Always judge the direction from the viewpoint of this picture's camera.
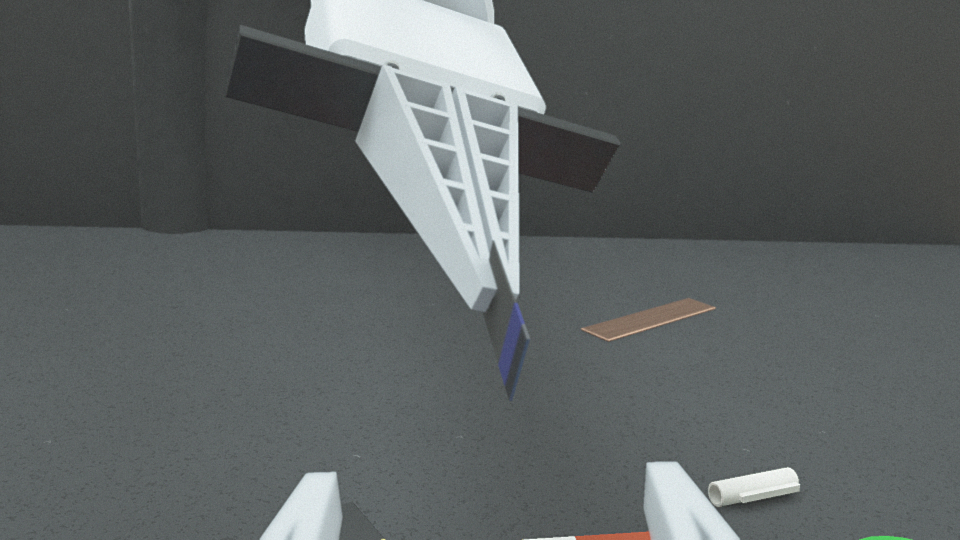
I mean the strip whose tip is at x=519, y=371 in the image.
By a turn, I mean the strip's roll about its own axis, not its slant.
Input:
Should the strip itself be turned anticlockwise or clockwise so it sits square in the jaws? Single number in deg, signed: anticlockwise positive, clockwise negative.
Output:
-14
